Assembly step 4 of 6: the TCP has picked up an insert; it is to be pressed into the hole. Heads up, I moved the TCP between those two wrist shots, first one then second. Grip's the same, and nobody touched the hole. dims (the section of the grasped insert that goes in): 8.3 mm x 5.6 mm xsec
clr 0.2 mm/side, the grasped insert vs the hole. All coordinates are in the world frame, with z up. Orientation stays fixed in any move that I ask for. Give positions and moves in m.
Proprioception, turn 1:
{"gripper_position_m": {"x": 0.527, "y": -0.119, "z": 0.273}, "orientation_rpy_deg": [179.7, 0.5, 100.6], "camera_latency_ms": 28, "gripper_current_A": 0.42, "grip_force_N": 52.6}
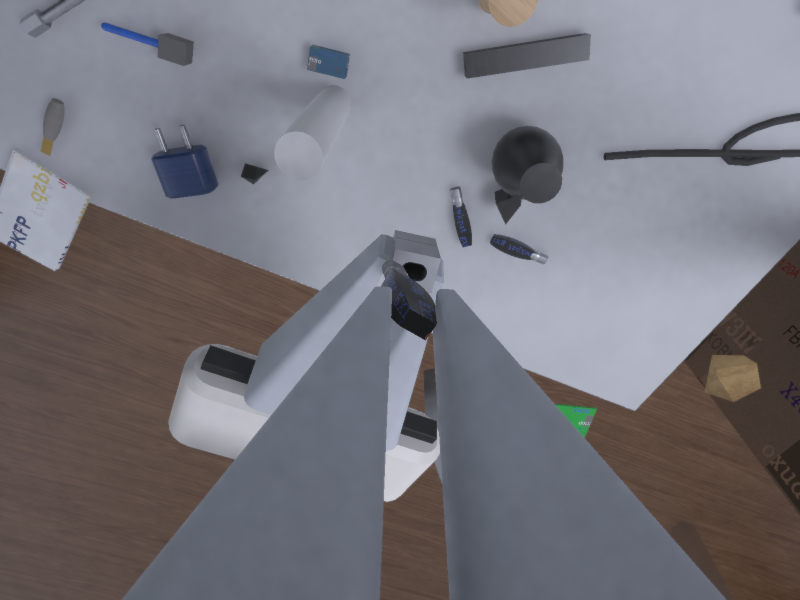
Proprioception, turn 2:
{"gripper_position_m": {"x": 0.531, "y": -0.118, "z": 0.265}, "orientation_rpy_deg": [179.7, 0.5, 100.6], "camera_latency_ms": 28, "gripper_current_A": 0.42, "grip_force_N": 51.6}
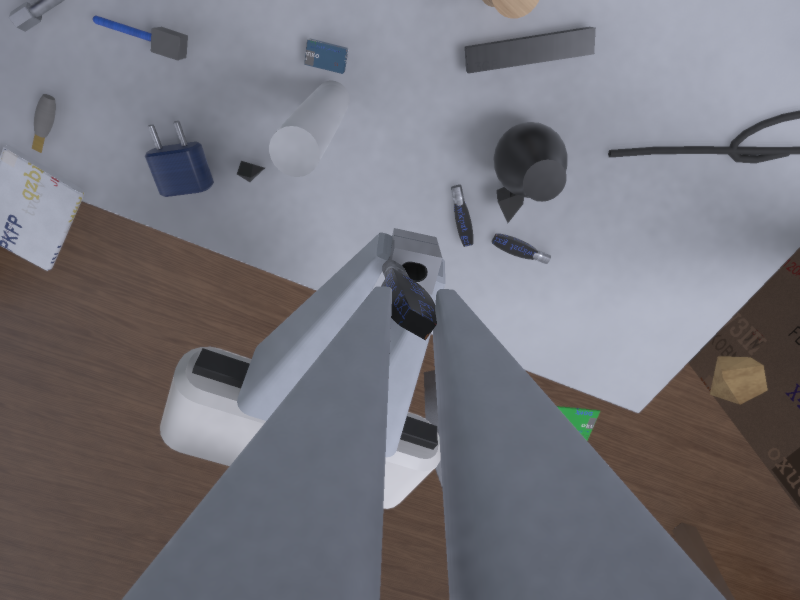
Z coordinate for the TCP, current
0.265
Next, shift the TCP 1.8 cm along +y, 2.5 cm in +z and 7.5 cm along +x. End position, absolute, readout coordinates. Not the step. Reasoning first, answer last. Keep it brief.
Now at {"x": 0.531, "y": -0.118, "z": 0.265}
Move by {"x": 0.075, "y": 0.018, "z": 0.025}
x: 0.531 + 0.075 = 0.606
y: -0.118 + 0.018 = -0.100
z: 0.265 + 0.025 = 0.290
Final answer: {"x": 0.606, "y": -0.100, "z": 0.290}
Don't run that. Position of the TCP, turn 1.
{"x": 0.527, "y": -0.119, "z": 0.273}
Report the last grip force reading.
51.6 N
